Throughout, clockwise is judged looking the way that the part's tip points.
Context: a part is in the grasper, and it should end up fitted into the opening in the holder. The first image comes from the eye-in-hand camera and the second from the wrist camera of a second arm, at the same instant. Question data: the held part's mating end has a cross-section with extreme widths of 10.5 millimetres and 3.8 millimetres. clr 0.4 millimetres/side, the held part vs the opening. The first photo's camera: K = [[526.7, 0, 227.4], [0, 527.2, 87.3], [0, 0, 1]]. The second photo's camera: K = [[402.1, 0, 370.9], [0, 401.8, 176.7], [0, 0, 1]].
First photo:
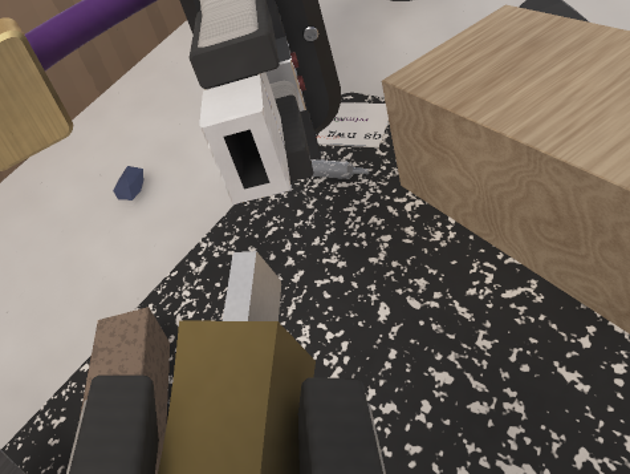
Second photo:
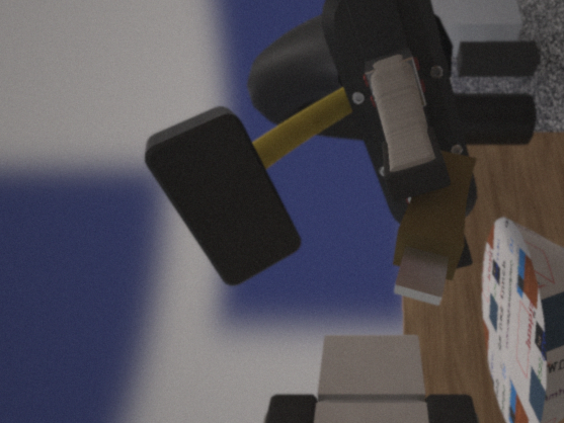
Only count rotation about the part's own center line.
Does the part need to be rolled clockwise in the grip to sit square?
yes
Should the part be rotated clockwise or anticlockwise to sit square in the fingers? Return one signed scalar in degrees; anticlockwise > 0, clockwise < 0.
-25
